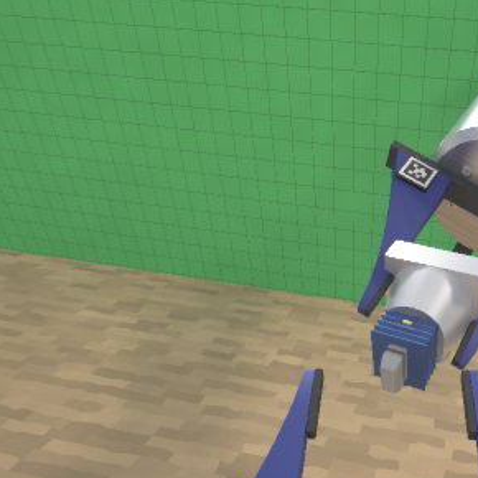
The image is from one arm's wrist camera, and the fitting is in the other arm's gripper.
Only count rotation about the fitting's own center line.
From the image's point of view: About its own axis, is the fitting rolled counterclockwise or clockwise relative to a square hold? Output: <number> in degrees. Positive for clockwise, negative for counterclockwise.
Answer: -20.0
